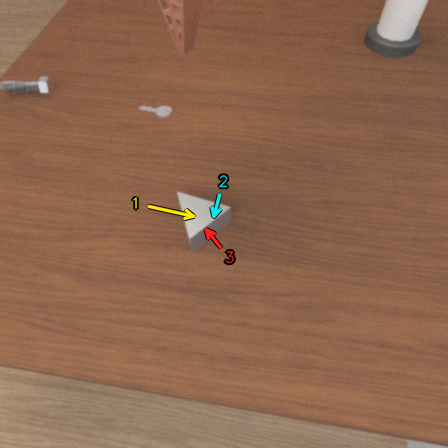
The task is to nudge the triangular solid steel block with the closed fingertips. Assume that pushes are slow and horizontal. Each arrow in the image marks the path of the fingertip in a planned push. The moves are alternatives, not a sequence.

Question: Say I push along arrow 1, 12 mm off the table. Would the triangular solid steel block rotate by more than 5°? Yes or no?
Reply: Yes

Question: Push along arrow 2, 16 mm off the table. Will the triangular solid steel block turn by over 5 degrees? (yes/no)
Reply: yes

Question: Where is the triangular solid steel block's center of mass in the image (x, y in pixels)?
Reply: (200, 219)
